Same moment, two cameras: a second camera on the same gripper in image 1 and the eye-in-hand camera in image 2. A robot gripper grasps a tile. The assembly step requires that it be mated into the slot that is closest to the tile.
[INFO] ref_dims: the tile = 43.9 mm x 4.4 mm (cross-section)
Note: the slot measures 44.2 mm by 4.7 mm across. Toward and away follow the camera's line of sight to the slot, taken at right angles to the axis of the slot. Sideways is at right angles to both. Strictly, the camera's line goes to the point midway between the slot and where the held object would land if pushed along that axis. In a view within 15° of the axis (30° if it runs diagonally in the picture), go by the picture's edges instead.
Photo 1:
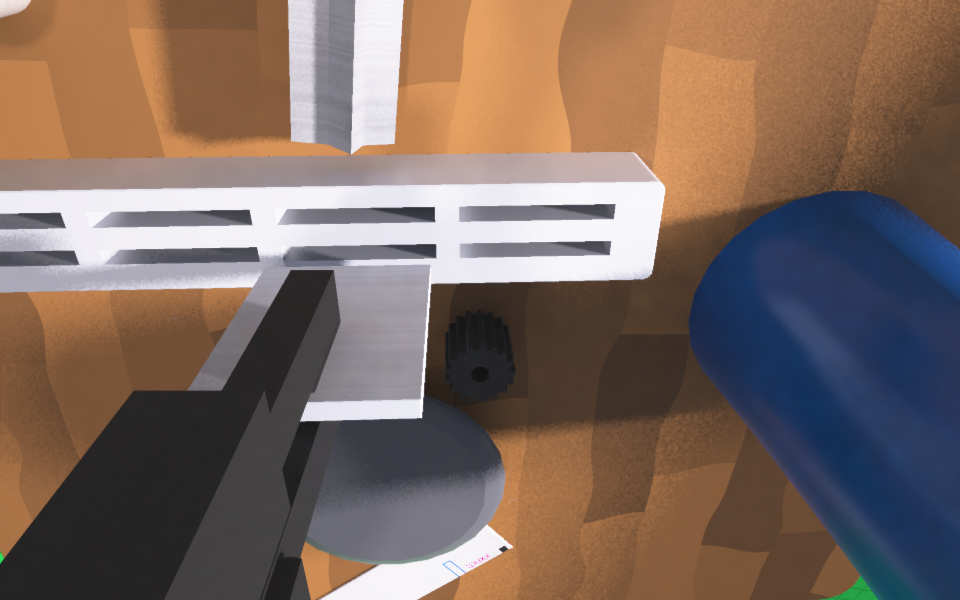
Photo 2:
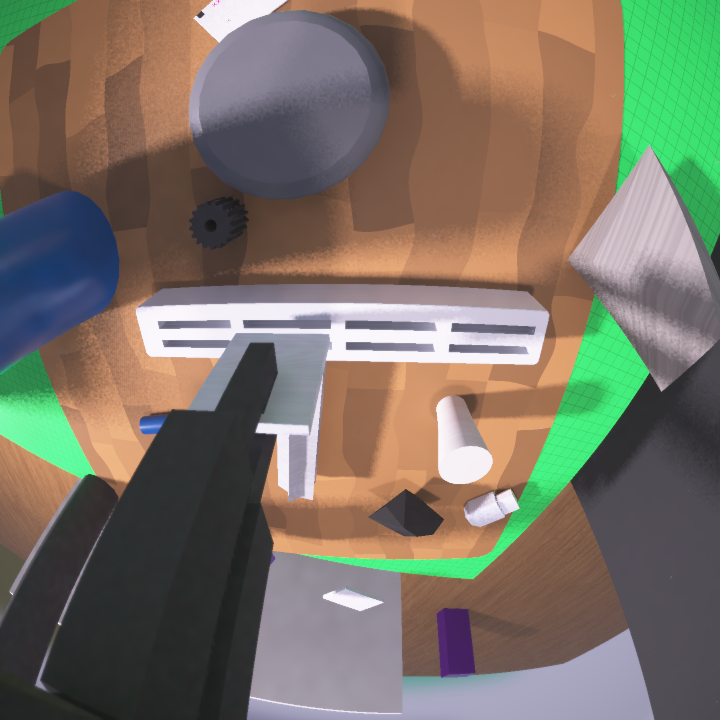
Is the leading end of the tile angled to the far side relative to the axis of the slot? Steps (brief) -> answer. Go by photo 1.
If it were straight, the tile would be seen about 29° from end-on
It's seen about 27° from end-on
Its rear end leans 29 - 27 = 2° to the near side, so its leading end points to the far side
Answer: yes
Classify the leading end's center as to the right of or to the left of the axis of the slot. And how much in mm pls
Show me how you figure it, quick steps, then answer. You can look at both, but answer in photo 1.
Leading end at (349, 272), slot at (359, 252)
Gap along the axis ≈ 13.3 mm
Pushed straight in, it lands at (355, 251)
Its miss has a component of 4.1 px left
Scale that way ≈ 3.55 px/mm
Offset = 4.1 / 3.55 = 1.2 mm
Answer: 1.2 mm left
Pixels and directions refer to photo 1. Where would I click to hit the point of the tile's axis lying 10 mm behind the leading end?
(343, 289)
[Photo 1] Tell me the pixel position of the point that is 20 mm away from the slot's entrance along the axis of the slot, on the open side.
(350, 286)
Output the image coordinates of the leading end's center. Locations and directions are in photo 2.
(281, 337)
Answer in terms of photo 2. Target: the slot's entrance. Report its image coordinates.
(285, 324)
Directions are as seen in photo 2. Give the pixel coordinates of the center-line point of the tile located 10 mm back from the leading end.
(276, 348)
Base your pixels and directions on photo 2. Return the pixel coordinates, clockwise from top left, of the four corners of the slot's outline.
(242, 319), (330, 320), (331, 329), (243, 328)
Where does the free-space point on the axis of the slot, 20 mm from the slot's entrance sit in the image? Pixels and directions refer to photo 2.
(275, 343)
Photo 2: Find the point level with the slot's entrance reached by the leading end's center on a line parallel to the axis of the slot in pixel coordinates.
(288, 325)
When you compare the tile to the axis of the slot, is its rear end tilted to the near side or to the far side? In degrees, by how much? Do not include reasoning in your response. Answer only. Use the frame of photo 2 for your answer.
2° to the far side
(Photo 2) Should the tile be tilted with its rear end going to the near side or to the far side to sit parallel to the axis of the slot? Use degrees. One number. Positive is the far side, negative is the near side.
-2
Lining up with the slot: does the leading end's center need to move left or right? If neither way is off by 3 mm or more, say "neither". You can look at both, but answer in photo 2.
neither
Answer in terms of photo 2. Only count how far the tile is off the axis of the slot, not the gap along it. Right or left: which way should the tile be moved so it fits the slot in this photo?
left
